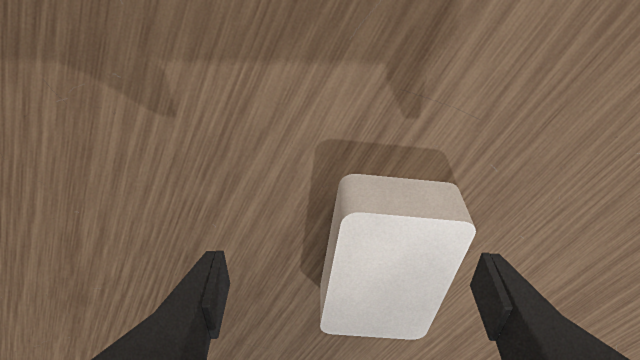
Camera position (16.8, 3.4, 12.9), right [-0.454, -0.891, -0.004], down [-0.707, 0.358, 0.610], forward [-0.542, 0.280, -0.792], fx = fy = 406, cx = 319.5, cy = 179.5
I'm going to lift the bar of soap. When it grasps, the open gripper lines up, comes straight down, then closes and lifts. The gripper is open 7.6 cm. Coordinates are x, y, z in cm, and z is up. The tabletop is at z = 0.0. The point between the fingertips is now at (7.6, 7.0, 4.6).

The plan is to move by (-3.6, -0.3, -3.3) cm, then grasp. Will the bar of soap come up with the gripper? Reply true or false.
true
